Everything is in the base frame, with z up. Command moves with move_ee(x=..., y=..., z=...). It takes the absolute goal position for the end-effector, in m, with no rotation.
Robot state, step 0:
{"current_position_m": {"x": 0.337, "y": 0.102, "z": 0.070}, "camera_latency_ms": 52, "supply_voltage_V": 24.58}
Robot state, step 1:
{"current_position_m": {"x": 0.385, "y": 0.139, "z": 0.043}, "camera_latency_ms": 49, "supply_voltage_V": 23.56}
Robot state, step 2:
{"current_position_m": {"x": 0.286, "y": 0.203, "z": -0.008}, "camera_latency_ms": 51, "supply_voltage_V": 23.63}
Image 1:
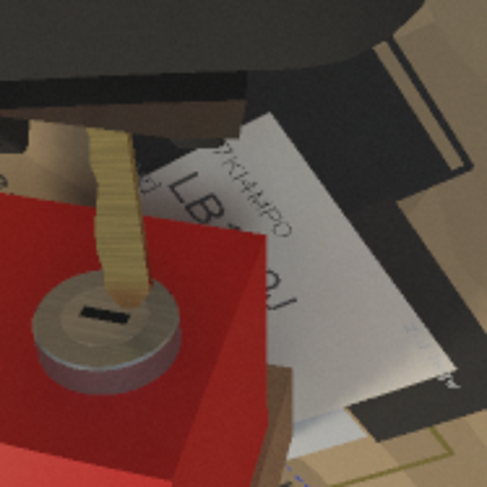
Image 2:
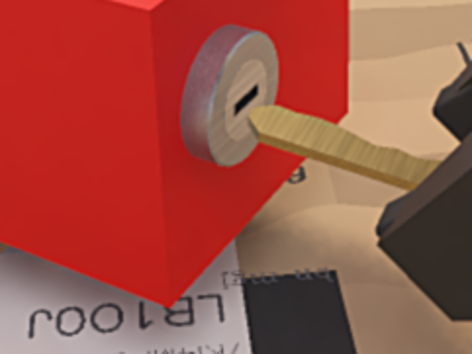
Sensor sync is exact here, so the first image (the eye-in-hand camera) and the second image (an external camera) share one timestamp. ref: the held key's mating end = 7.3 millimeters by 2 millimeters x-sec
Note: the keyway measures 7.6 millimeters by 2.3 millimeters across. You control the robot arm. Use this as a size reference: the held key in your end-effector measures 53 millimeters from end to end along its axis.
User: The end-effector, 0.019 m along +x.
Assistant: move_ee(x=0.305, y=0.203, z=-0.008)

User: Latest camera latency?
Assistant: 51 ms

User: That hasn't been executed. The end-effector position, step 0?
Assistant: {"x": 0.337, "y": 0.102, "z": 0.070}
